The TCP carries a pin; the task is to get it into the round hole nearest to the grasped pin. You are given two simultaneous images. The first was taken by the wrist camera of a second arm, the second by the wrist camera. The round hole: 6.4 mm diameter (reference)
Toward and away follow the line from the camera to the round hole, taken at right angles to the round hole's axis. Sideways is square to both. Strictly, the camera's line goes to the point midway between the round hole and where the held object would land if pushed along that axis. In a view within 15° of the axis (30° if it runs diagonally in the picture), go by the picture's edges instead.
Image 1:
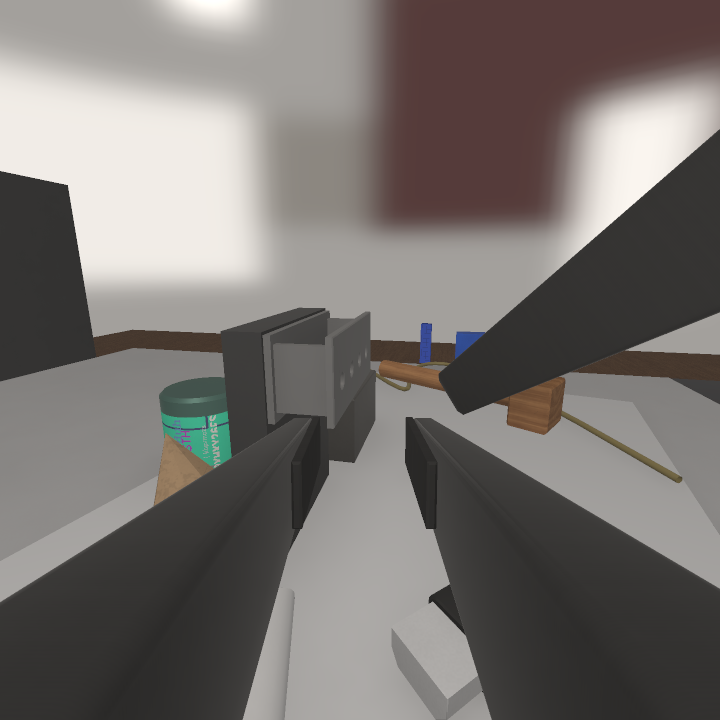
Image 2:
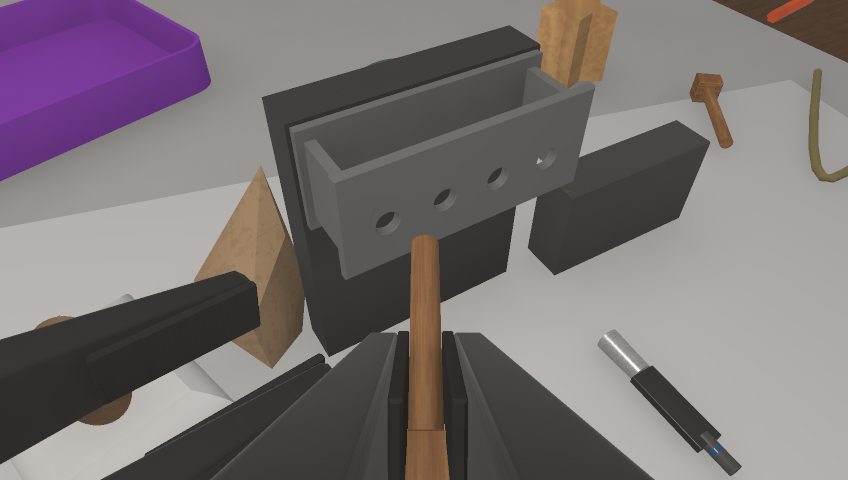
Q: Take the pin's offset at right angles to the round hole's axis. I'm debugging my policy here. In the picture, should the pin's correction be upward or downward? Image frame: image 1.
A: Downward

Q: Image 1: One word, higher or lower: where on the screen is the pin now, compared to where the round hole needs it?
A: higher

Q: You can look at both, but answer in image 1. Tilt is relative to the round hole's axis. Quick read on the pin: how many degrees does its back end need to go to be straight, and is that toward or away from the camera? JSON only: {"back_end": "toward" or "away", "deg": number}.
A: {"back_end": "away", "deg": 31}

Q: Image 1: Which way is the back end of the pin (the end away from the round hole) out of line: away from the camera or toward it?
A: Toward it

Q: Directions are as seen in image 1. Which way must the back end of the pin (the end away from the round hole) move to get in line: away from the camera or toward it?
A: Away from the camera

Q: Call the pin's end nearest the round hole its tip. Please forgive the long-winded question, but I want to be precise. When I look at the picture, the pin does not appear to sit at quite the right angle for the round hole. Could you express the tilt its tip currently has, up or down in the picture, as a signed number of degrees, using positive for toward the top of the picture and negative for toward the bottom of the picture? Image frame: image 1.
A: +8°
